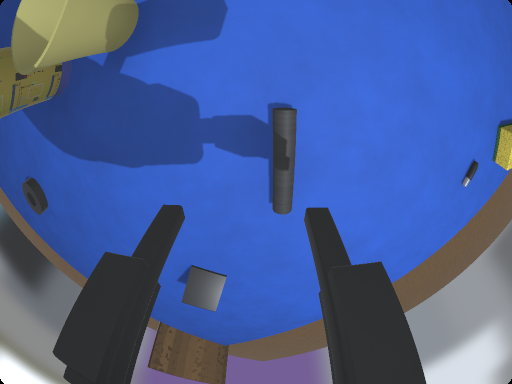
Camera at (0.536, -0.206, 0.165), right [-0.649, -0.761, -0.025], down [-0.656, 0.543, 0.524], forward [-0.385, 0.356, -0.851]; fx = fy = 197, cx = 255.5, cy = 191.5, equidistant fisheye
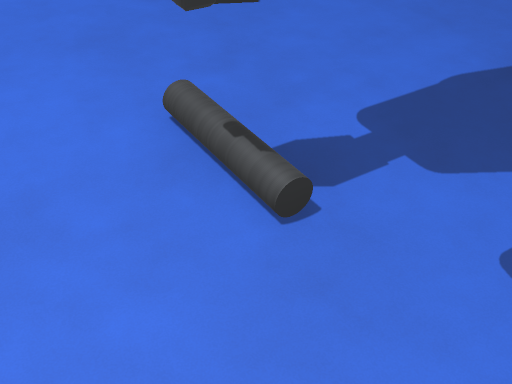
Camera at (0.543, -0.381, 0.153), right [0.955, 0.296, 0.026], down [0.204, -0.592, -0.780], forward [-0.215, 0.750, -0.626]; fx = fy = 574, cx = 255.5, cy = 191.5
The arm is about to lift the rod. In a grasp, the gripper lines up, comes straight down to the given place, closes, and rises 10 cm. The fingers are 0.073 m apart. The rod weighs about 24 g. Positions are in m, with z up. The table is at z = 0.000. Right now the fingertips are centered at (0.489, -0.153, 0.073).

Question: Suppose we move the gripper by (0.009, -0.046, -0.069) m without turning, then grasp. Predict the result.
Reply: It's held firmly, and lifts cleanly.

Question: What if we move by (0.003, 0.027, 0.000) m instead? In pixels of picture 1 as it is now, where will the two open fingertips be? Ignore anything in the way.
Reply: (160, 226) and (266, 231)

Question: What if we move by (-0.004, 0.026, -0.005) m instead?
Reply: (170, 227) and (273, 231)

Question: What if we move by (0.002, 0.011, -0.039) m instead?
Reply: (190, 186) and (282, 187)

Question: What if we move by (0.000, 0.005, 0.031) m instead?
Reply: (162, 250) and (305, 256)

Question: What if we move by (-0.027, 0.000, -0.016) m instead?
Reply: (220, 221) and (319, 222)

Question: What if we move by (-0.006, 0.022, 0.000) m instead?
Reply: (174, 231) and (281, 235)

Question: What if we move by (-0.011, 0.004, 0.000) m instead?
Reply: (194, 224) and (308, 226)
